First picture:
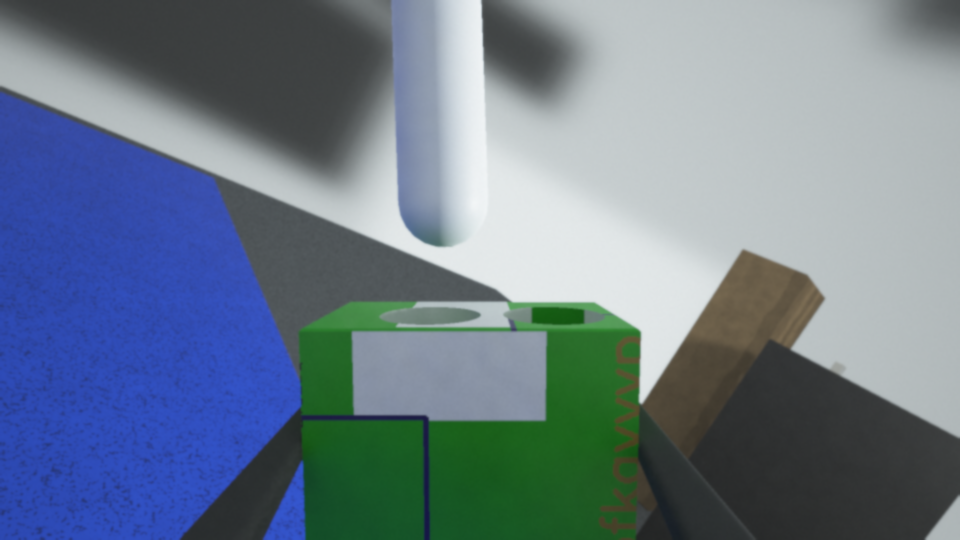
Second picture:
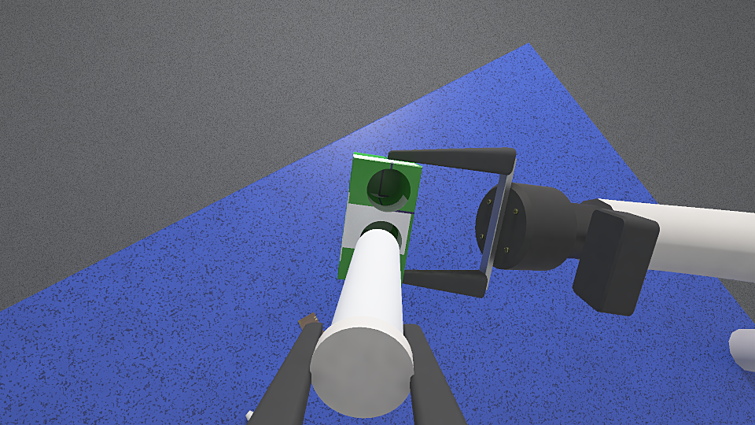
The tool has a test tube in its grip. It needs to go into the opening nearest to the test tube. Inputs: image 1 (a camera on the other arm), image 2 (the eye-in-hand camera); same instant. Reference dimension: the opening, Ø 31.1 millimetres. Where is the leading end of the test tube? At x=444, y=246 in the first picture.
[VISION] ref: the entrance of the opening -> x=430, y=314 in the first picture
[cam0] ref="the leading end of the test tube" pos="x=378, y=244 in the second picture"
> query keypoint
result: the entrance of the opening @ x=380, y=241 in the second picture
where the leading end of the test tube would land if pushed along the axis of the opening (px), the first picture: x=444, y=312
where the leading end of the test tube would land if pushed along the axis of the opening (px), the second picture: x=376, y=235
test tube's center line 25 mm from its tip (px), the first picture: x=441, y=167
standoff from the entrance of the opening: 2.10 cm
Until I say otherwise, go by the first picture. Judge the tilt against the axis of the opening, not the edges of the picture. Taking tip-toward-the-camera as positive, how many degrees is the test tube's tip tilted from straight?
6.1 degrees
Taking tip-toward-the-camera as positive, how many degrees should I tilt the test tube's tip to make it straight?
-6.1 degrees
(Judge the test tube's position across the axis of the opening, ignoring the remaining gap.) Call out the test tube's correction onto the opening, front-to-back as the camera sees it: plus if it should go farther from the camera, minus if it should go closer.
-3.5 mm
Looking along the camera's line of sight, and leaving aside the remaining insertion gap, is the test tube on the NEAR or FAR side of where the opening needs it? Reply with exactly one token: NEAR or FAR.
FAR
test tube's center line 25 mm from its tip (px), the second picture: x=376, y=257
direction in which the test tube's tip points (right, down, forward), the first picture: [0.04, 1.00, -0.02]
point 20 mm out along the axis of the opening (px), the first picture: x=430, y=250
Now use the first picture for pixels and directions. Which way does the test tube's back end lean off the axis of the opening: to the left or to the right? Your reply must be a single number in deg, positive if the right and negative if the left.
-1.5
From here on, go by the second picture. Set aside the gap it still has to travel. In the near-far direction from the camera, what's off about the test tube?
It's too near the camera.
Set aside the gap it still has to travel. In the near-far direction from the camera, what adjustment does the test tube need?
Move it farther from the camera.
